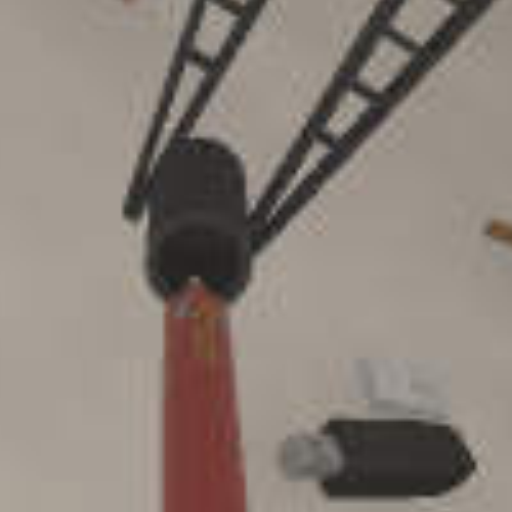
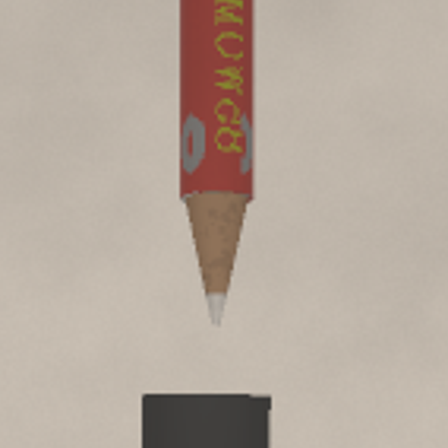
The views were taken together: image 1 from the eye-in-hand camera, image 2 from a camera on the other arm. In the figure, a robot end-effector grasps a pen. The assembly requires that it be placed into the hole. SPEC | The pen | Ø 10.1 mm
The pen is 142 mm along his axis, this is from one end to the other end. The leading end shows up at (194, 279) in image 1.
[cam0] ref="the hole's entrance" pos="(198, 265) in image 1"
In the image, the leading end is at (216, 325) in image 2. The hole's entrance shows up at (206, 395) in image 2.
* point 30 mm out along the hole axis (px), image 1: (198, 341)
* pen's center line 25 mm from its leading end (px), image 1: (197, 342)
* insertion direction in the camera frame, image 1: [0.00, -0.56, 0.83]
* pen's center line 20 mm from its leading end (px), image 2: (216, 178)
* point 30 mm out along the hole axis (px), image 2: (207, 178)
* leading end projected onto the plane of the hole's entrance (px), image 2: (215, 395)
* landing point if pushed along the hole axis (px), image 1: (194, 257)
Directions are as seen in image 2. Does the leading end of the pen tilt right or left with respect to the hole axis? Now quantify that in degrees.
0 degrees
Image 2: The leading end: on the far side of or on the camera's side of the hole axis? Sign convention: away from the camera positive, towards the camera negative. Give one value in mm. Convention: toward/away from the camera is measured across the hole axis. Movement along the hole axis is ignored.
-0.8
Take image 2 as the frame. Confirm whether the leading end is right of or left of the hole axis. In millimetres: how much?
1.3 mm right
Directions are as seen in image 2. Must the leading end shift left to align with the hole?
yes
